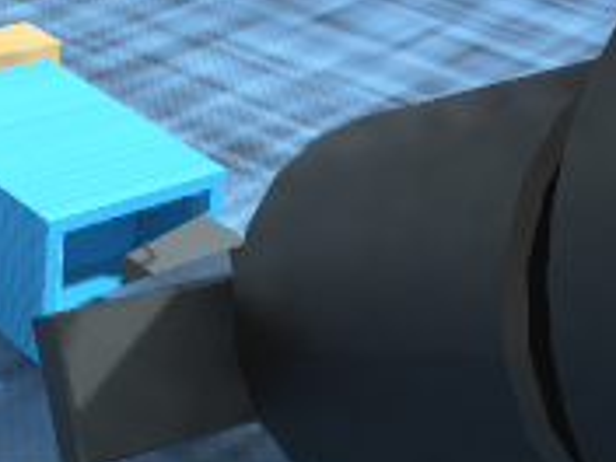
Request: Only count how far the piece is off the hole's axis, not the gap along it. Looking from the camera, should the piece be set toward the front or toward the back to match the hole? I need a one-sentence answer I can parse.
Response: It should be set toward the back.

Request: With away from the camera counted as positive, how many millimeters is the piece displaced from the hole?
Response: -1.8 mm

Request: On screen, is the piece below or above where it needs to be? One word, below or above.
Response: above

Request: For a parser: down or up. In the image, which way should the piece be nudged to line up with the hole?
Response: down

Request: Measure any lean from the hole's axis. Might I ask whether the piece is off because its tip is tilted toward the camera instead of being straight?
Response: Yes
